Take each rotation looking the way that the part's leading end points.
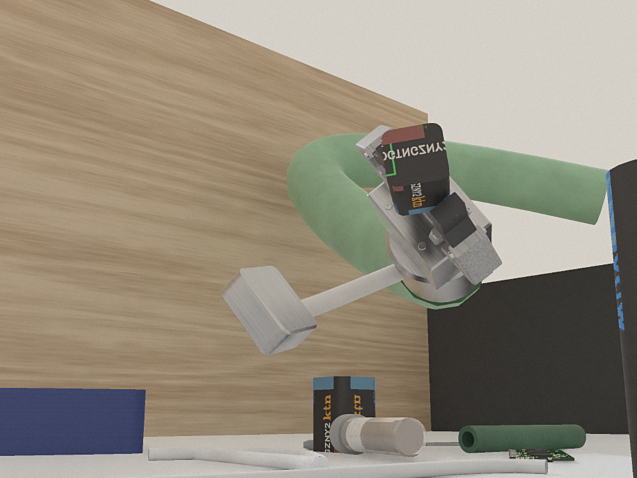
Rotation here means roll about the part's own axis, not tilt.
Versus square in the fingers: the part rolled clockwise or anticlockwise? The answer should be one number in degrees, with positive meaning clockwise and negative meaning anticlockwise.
-29.8
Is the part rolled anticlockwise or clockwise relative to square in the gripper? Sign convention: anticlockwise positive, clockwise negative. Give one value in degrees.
29.8
